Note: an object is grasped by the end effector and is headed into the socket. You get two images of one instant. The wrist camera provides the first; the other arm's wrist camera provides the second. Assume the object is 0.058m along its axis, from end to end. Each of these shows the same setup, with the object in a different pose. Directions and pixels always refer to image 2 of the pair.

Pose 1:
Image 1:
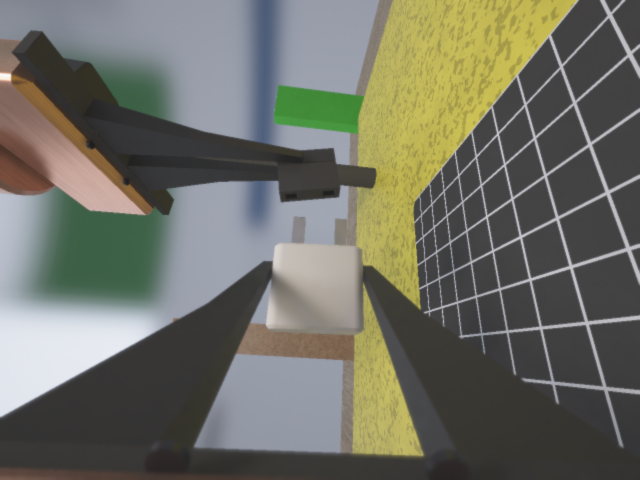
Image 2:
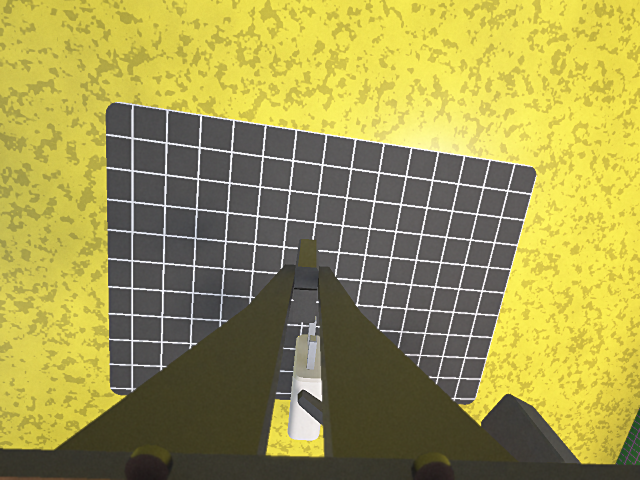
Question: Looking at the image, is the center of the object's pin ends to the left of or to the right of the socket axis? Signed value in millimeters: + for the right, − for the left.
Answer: 6

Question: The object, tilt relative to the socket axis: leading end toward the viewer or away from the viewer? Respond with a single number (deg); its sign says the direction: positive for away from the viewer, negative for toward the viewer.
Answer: 9

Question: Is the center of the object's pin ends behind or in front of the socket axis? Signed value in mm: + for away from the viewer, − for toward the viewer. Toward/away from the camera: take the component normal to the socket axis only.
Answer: 4

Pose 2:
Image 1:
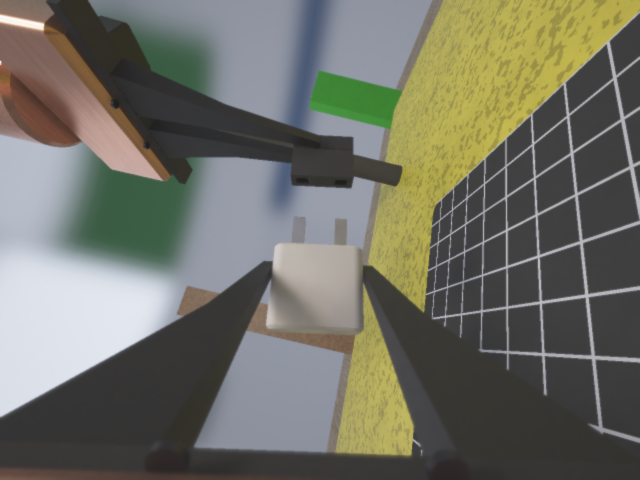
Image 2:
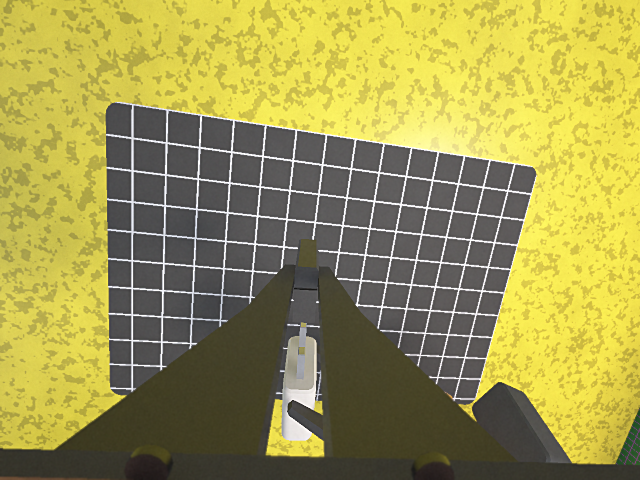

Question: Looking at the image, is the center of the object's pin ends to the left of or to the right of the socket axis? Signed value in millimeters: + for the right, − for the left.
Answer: 0

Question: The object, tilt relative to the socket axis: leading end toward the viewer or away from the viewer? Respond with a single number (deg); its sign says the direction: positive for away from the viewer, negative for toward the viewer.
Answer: 0

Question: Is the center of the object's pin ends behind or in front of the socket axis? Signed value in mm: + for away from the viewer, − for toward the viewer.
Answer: 0

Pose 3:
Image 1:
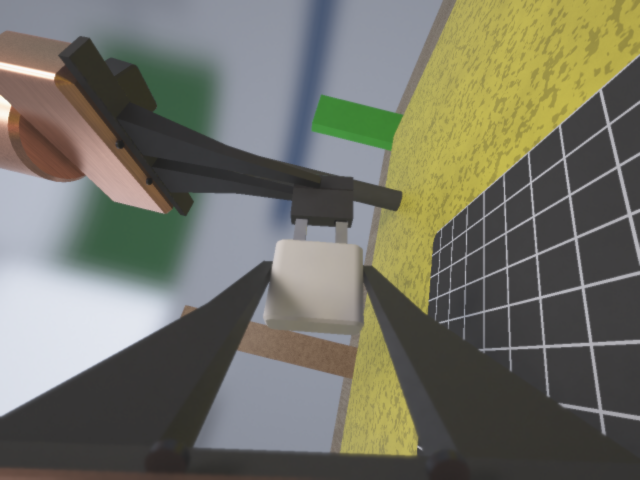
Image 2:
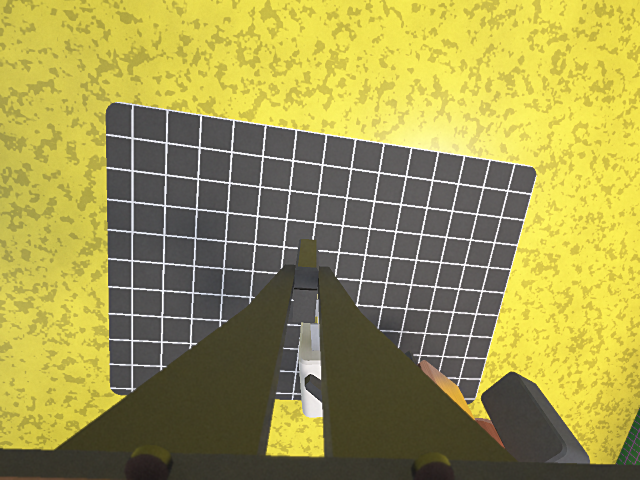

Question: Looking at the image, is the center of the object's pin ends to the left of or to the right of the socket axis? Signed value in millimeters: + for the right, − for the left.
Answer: 5

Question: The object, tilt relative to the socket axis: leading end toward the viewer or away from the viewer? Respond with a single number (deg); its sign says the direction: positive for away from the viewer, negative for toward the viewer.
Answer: 1

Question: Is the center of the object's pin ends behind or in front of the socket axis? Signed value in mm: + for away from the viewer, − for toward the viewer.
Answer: 0

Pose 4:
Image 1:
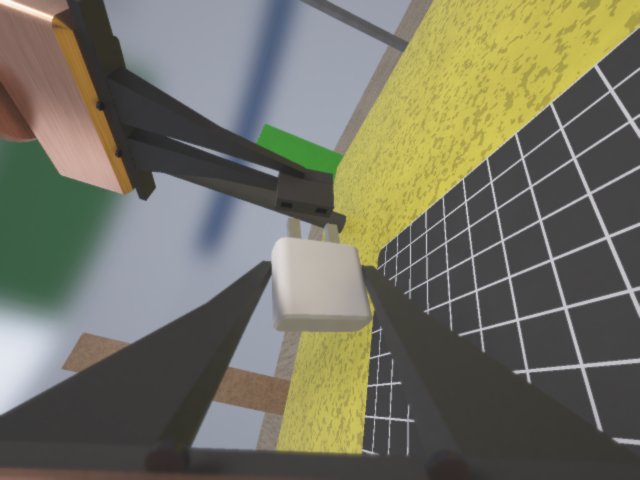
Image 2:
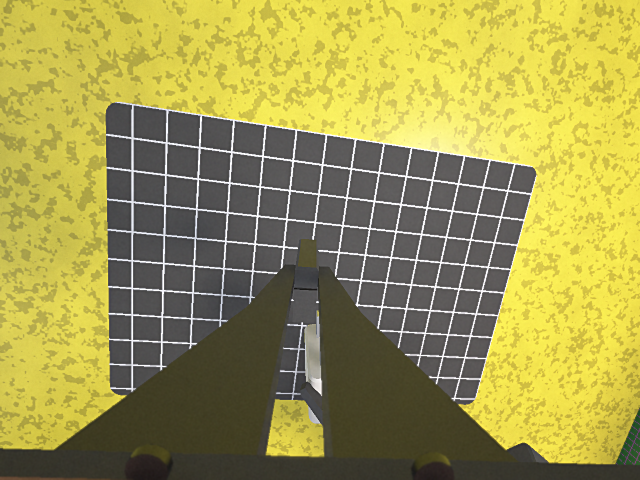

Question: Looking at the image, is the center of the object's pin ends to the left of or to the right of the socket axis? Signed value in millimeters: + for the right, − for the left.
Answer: 10

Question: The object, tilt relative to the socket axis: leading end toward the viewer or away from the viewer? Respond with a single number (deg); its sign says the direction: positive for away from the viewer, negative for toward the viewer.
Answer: -5

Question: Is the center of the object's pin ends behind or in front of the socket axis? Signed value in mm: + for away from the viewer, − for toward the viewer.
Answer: 3

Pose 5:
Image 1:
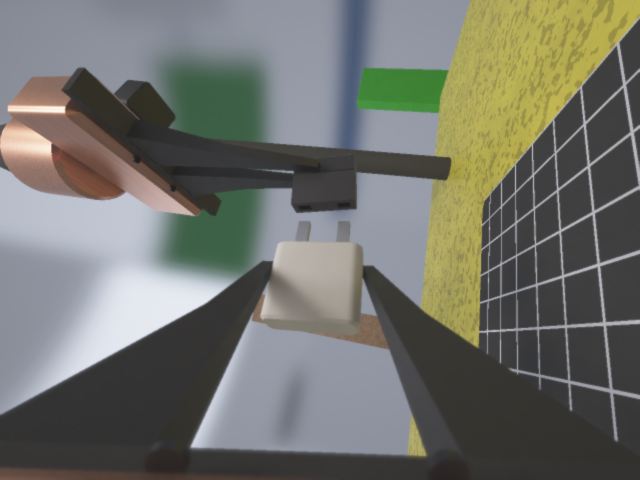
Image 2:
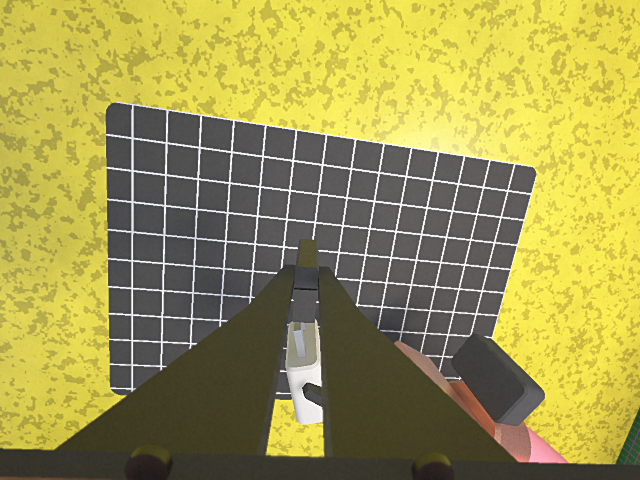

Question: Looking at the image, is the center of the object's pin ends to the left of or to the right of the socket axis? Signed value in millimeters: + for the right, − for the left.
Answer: -4

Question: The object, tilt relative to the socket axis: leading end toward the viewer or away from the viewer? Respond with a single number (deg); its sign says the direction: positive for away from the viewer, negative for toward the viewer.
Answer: 3

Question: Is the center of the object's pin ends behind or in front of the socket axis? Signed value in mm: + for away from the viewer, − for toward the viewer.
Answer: 0
